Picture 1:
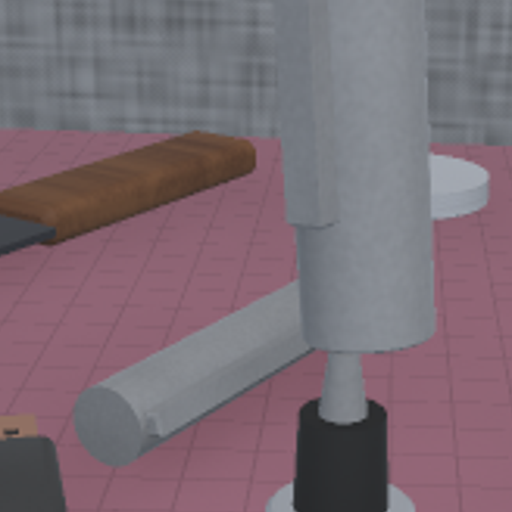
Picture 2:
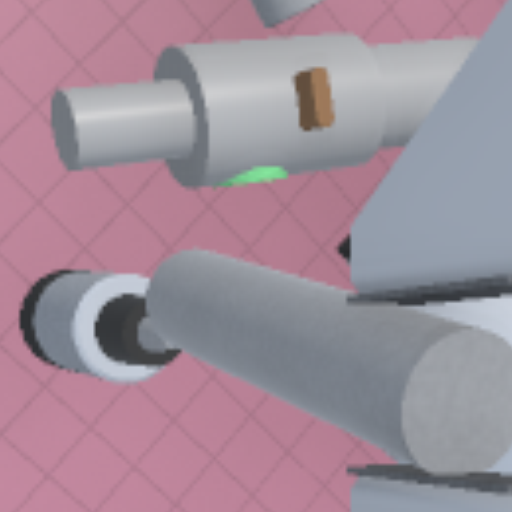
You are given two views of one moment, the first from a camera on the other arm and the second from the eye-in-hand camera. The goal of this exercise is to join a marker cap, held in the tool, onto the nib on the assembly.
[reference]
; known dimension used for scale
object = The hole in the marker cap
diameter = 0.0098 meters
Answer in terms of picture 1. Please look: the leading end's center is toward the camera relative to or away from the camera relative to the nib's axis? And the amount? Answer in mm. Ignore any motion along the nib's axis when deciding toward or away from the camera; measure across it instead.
4 mm toward
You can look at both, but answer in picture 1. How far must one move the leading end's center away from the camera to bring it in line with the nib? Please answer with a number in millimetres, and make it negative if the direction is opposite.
4
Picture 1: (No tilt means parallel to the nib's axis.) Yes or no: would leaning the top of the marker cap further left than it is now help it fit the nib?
no
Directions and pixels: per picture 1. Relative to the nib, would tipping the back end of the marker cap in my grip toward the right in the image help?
Yes
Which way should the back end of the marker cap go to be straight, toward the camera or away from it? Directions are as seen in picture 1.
Toward the camera, by 5°.
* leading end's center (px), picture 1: [368, 335]
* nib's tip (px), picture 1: [344, 349]
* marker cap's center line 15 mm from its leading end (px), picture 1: [360, 166]
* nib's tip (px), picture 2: [173, 336]
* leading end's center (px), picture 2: [193, 299]
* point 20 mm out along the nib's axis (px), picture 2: [245, 348]
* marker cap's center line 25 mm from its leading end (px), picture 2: [289, 336]
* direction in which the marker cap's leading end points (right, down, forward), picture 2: [-0.51, -0.20, 0.83]
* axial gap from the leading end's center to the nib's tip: 3 mm
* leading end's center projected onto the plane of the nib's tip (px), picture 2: [183, 298]
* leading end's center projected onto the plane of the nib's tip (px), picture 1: [367, 367]
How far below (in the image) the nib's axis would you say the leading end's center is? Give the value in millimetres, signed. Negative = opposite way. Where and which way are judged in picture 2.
-5
